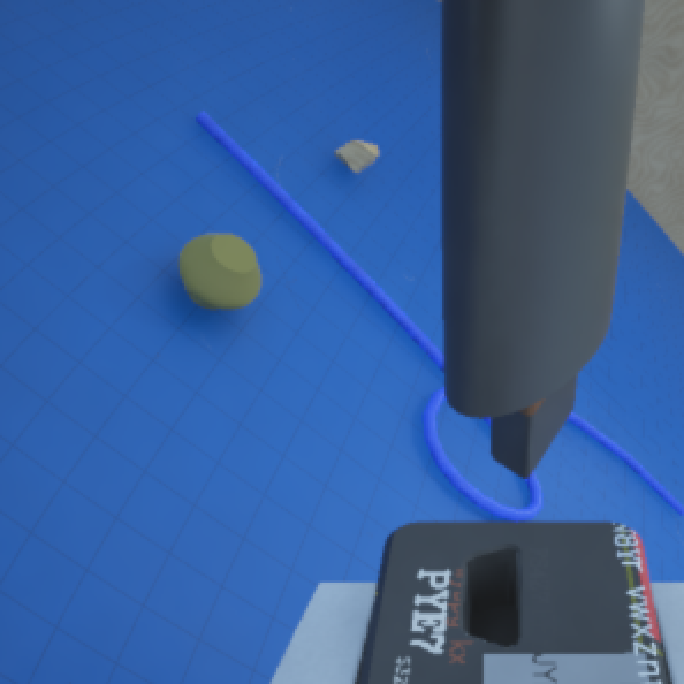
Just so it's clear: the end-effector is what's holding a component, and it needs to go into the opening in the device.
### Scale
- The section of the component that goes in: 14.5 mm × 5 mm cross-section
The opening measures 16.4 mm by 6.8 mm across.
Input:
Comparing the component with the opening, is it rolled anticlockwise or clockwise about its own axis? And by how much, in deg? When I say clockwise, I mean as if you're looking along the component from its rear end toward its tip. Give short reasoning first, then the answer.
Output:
Across its tip, its midline runs from [509, 431] to [552, 442]
Matched to the opening, that would run from [508, 435] to [553, 437]
So it's rolled about 22° clockwise
=> Clockwise, 22°
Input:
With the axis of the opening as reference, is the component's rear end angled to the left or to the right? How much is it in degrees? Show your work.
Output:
Tip at [530, 436]
30 mm back along its center line: [548, 149]
If it were straight, that would be at [535, 148]
The difference has a component of 13.1 px to the right
At about 12.06 px/mm, that's 13.1 / 12.06 = 1.1 mm
Its rear end leans asin(1.1 / 30) = 2° that way, so its tip points to the left
=> Right, 2°
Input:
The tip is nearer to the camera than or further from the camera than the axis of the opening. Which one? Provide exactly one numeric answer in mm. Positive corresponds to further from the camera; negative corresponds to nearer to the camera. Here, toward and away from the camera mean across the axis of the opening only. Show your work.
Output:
Tip at [530, 436], opening at [491, 592]
Gap along the axis ≈ 22.0 mm
Pushed straight in, it lands at [527, 579]
Its miss has a component of 12.5 px further from the camera
Scale that way ≈ 5.92 px/mm
Offset = 12.5 / 5.92 = 2.1 mm
=> +2.1
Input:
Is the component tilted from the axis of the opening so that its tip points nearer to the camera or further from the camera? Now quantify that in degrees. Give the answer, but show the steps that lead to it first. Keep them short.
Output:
If it were straight, the component would be seen about 55° from end-on
It's seen about 55° from end-on
Its rear end leans 55 - 55 = 0°
=> 0°
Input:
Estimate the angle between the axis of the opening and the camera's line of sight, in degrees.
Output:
42°
